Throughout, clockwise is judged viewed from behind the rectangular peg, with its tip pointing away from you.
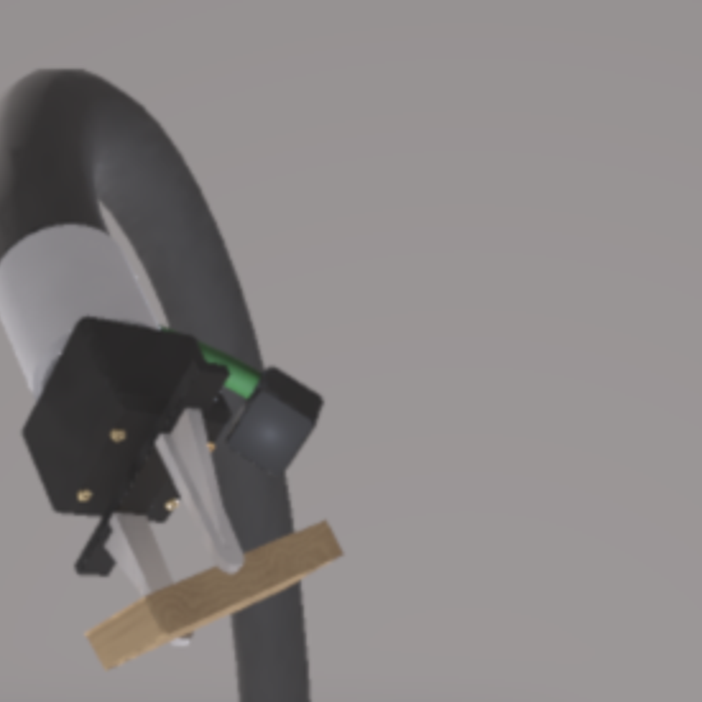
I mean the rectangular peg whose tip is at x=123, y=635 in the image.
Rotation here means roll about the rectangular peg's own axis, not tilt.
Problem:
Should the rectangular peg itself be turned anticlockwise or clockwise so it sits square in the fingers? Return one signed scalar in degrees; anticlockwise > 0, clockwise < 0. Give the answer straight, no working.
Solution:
-19.2
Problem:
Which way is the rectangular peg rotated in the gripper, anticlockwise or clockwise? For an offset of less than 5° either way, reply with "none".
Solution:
Anticlockwise
